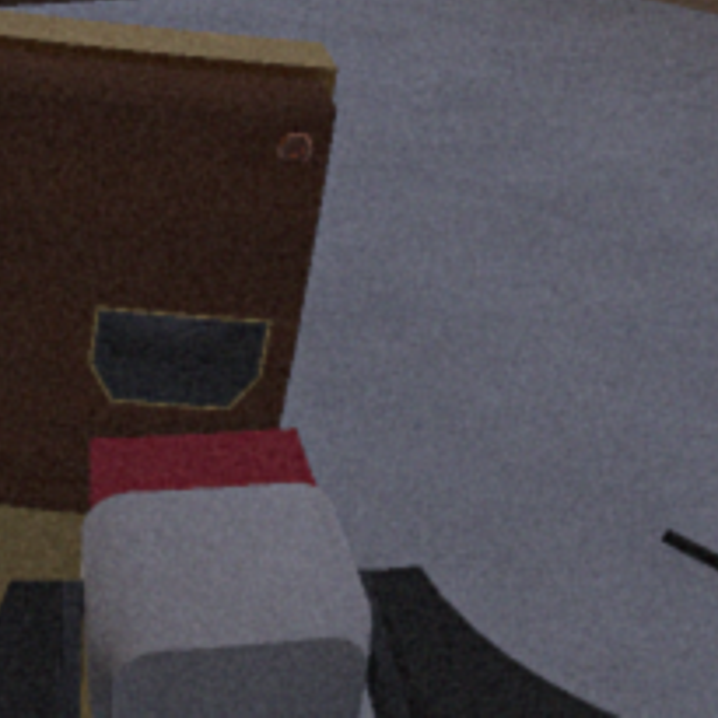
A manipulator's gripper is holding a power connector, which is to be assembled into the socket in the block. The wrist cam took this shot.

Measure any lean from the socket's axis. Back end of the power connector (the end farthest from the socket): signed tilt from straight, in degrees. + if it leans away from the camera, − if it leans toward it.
2°

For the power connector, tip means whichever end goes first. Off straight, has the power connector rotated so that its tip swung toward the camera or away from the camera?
Toward the camera

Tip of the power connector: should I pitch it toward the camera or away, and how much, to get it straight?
Away, 2°

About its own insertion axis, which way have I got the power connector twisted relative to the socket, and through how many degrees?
Counterclockwise, through 7 degrees.

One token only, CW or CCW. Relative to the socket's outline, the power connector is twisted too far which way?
CCW

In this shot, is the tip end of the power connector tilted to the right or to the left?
It's tilted to the left.

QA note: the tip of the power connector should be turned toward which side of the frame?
Right

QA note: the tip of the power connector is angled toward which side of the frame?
Left

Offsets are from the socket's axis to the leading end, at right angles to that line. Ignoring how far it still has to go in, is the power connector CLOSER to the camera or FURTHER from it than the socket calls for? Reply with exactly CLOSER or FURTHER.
CLOSER

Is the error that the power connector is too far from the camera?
No
